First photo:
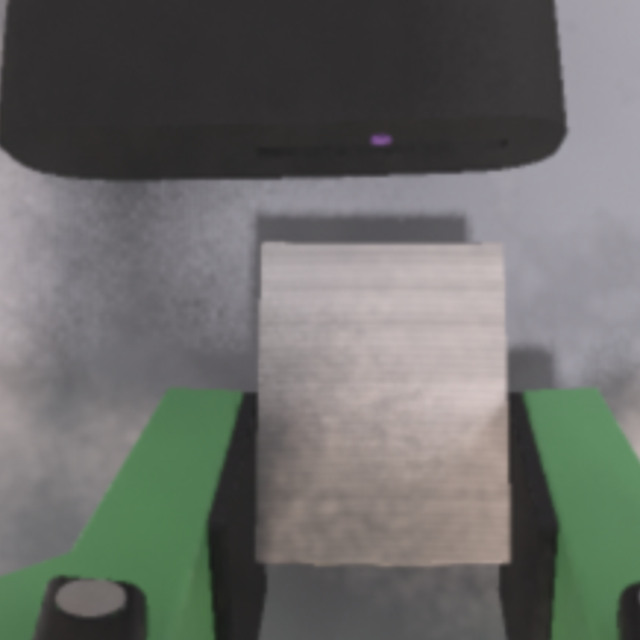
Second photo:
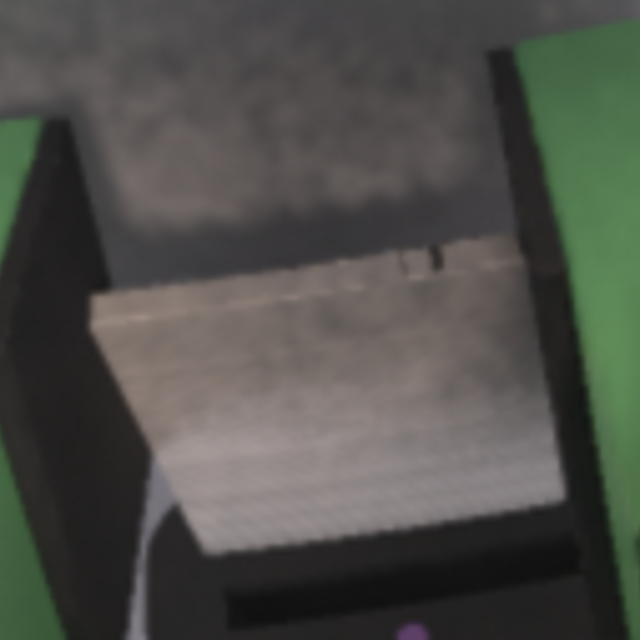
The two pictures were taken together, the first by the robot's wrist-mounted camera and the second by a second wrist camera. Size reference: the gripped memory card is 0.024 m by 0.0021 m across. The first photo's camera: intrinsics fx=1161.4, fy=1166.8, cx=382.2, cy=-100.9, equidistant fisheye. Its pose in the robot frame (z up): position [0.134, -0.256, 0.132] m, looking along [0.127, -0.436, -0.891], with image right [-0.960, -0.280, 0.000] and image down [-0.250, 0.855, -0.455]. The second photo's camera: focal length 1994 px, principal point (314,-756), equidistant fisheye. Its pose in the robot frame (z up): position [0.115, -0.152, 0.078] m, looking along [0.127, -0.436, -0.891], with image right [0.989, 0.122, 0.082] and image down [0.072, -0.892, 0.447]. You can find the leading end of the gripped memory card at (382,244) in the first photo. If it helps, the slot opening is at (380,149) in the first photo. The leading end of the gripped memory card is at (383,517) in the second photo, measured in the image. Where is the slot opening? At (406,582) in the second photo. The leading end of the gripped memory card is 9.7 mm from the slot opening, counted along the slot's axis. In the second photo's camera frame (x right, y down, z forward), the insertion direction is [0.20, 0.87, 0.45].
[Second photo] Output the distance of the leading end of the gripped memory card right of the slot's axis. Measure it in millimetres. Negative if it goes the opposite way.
0

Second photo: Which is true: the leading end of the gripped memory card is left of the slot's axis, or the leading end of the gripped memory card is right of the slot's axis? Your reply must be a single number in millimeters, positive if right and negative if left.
0

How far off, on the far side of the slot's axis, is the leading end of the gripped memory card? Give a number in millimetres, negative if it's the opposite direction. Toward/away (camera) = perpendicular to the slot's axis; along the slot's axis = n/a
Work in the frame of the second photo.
+1

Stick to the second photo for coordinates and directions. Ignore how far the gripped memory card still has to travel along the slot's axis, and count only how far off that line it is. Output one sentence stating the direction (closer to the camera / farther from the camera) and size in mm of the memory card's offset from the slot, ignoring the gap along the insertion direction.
The memory card is 1 mm farther from the camera.
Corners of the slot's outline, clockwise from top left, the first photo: (253,148), (508,139), (504,149), (257,157)
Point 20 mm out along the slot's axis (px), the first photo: (388,345)
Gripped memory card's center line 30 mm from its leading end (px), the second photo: (309,298)
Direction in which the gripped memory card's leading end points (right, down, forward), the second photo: [0.16, 0.88, 0.46]
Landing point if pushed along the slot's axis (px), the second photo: (407,571)
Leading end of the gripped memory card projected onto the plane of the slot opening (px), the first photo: (379,152)
